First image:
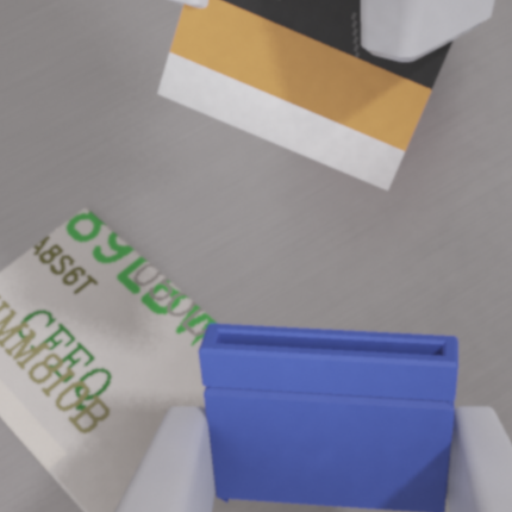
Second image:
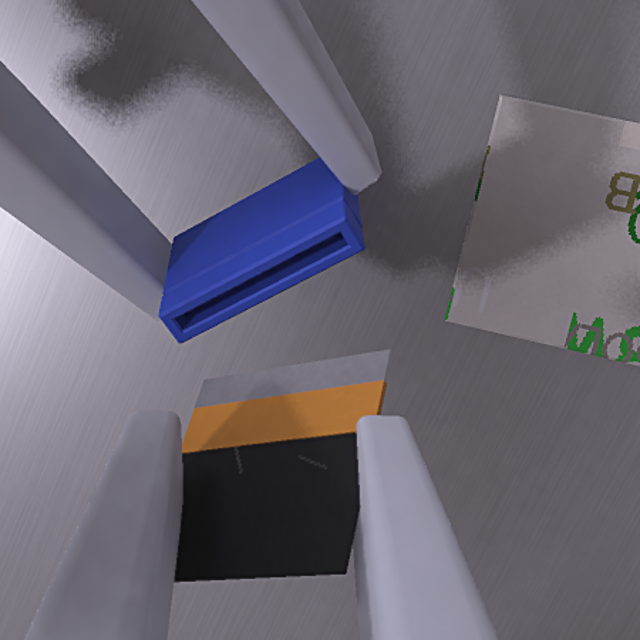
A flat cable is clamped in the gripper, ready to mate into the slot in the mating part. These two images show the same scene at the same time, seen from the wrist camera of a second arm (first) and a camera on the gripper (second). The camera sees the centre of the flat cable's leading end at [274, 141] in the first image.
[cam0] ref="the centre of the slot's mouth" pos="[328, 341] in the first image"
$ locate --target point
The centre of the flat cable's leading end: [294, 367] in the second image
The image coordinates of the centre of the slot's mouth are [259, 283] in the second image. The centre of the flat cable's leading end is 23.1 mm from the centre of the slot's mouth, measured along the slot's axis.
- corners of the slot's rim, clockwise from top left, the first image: [219, 330], [443, 342], [443, 354], [215, 341]
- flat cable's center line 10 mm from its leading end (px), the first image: [311, 38]
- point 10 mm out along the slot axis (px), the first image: [327, 263]
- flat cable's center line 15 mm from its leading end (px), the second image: [260, 485]
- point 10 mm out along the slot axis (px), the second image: [257, 324]
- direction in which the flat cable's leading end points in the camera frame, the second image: [0.24, -0.75, 0.62]
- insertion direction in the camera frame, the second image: [0.03, -0.51, 0.86]
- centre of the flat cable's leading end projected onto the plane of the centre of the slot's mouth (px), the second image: [292, 266]
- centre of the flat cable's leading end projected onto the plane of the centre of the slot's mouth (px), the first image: [284, 339]

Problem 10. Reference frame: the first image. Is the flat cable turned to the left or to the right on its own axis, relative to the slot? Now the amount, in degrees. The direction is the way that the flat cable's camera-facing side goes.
4° left

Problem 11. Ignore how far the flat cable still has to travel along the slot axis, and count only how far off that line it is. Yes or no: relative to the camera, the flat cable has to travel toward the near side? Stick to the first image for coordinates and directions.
Yes

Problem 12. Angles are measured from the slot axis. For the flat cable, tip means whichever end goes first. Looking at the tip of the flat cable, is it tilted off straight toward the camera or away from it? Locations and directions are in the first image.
Toward

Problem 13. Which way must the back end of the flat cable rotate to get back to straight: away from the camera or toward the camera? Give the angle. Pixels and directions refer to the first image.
Toward the camera, 7°

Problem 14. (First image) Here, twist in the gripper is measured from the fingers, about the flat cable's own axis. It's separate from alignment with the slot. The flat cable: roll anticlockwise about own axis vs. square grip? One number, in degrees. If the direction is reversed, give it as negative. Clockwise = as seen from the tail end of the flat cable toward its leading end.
30

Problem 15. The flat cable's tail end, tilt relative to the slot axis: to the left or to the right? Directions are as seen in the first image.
right

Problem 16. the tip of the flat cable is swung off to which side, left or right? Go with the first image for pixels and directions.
left

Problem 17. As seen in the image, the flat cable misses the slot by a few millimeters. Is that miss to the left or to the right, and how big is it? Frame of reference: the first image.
To the left, 4.8 mm

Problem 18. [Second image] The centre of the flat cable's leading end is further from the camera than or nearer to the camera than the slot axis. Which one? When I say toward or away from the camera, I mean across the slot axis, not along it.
nearer

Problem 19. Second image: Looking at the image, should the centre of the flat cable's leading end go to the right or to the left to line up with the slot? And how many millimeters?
4.1 mm left
